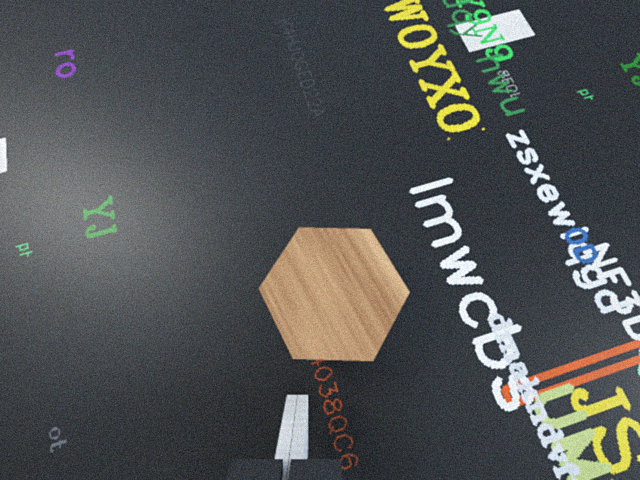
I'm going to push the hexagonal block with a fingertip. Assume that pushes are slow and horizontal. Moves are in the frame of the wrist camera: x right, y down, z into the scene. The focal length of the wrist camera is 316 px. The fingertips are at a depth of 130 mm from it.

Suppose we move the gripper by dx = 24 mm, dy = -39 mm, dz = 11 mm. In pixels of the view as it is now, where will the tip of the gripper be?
(352, 316)

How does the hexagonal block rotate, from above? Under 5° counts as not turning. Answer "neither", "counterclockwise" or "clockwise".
counterclockwise
